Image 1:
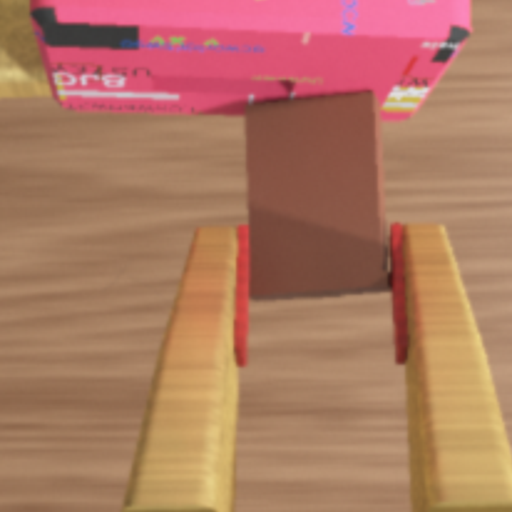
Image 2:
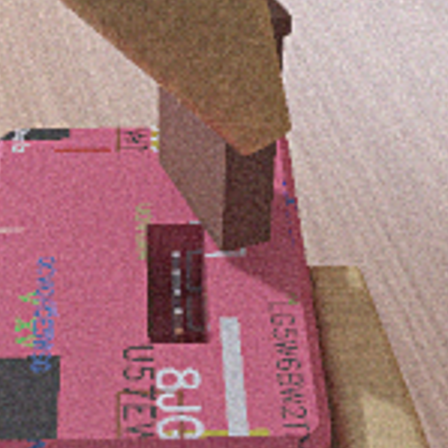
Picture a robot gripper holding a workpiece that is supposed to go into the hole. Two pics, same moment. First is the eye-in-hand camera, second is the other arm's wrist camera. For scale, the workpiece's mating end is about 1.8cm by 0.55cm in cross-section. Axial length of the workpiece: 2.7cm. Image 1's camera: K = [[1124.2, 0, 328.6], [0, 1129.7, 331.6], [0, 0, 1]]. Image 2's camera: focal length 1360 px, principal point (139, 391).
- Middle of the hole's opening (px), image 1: (223, 86)
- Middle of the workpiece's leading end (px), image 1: (312, 102)
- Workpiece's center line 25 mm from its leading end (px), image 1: (320, 282)
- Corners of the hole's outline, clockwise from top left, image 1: (152, 75), (296, 80), (291, 96), (152, 91)
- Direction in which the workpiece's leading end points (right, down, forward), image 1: [-0.04, -0.99, 0.11]
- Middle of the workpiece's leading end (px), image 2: (211, 201)
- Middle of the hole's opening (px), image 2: (177, 280)
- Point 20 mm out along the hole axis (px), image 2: (178, 116)
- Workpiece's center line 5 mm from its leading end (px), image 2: (213, 163)
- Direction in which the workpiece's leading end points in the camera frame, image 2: [0.01, 0.72, 0.69]
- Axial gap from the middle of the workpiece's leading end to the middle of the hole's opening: 0.4 mm
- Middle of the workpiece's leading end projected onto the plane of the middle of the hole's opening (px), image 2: (211, 204)
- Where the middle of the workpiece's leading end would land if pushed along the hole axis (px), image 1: (312, 99)
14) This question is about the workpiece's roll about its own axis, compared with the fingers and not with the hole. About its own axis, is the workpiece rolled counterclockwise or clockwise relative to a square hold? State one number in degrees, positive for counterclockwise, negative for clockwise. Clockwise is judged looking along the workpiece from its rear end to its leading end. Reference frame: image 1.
+12
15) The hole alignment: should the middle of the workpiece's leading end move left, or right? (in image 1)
Left
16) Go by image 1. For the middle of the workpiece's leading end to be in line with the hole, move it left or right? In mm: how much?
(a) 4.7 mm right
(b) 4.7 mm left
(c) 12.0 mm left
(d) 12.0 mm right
c
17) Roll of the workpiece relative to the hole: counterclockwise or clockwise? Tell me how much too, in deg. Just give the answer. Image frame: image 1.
Counterclockwise, 20°
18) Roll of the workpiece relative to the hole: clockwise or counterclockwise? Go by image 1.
Counterclockwise
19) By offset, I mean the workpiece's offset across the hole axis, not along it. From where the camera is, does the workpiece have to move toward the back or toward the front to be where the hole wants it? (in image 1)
front
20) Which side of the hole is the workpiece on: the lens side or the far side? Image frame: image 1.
the far side
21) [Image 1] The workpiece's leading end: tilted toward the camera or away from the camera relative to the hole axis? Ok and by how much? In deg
0°
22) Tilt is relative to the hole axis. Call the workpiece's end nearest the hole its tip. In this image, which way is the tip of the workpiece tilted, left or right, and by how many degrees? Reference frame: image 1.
Left, 2 degrees
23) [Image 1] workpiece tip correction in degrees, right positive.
2
